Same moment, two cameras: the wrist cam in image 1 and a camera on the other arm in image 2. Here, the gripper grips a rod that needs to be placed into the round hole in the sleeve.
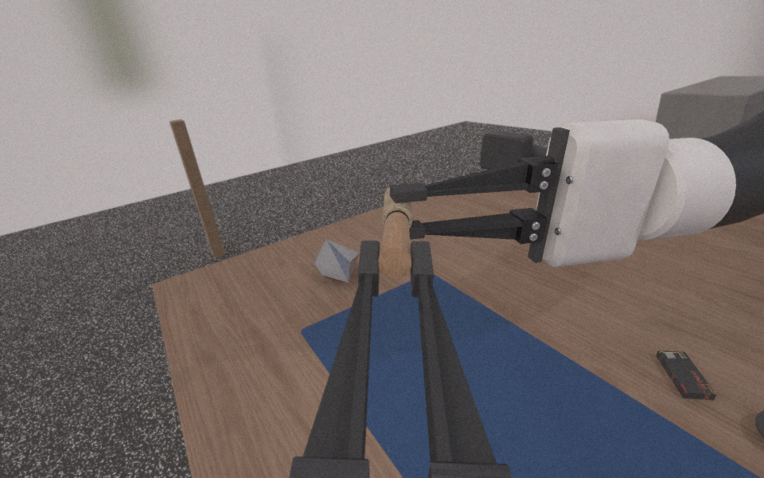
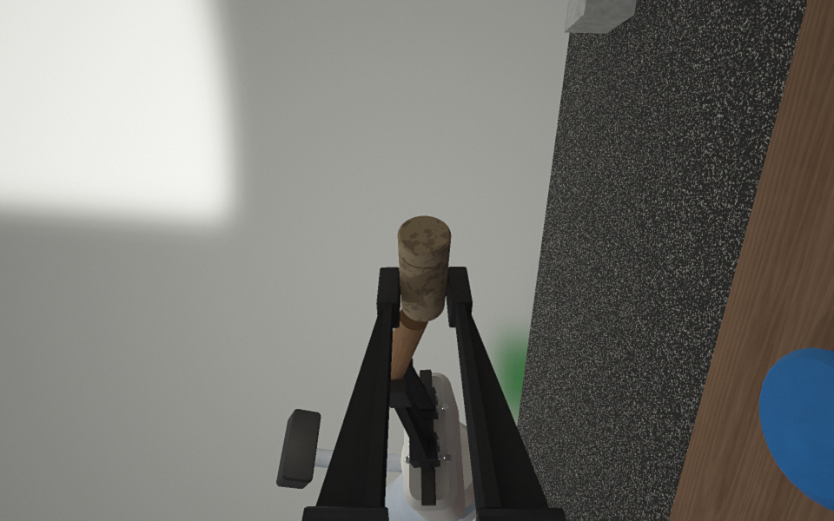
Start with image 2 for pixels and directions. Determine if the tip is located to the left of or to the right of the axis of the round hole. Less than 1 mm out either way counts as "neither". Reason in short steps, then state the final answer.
Tip at (414, 316), round hole at (422, 303)
Gap along the axis ≈ 10.8 mm
Pushed straight in, it lands at (414, 302)
Its miss has a component of 8.9 px to the left
Scale that way ≈ 2.55 px/mm
Offset = 8.9 / 2.55 = 3.5 mm
So: Left
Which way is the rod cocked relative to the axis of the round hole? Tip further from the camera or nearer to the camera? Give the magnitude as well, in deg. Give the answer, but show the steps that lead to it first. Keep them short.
Tip at (414, 316)
50 mm back along its center line: (394, 365)
If it were straight, that would be at (414, 367)
The difference has a component of 1.4 px further from the camera
At about 1.87 px/mm, that's 1.4 / 1.87 = 0.7 mm
Its tail end leans asin(0.7 / 50) = 1° that way, so its tip points nearer to the camera
So: 1° nearer
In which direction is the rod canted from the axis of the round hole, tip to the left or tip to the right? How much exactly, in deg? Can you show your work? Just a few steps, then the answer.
Tip at (414, 316)
50 mm back along its center line: (394, 365)
If it were straight, that would be at (414, 367)
The difference has a component of 19.8 px to the left
At about 1.98 px/mm, that's 19.8 / 1.98 = 10.0 mm
Its tail end leans asin(10.0 / 50) = 12° that way, so its tip points to the right
So: 12° right
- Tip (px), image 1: (397, 223)
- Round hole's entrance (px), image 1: (397, 221)
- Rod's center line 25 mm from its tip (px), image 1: (396, 234)
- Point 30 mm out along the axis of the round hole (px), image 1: (397, 245)
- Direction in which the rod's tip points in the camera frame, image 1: [0.08, -0.25, 0.96]
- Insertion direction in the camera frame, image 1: [0.06, -0.44, 0.90]
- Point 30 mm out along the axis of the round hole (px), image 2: (422, 339)
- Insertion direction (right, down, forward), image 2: [-0.02, -0.63, -0.78]
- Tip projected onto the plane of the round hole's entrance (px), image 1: (397, 215)
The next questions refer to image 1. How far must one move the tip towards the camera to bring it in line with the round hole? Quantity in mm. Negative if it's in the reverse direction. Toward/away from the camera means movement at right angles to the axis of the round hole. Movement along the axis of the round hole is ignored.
-3.5
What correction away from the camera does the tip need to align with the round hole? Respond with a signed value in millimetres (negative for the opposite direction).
3.5
